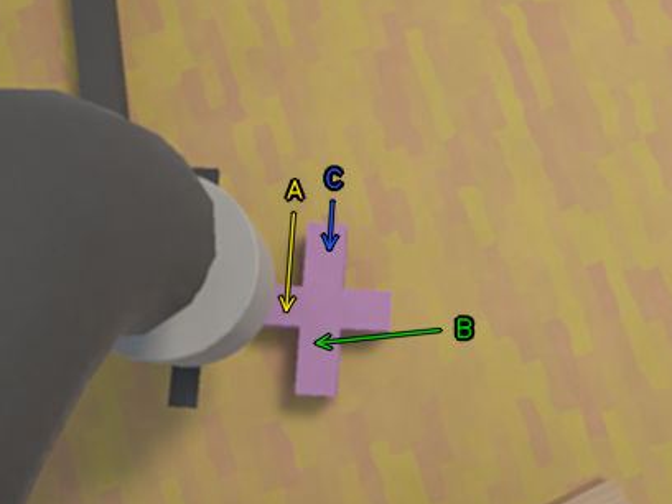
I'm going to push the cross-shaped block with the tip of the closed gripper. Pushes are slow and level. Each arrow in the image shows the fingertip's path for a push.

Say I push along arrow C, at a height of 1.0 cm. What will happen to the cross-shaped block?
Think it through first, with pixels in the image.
The push goes from (332, 201) to (329, 248).
In the image, it goes mostly down.
The center of mass is at (322, 309).
The push's line passes through the center of mass.
Pushing down, through the center of mass, slides it with almost no turn.
Answer: It slides along with almost no turn.
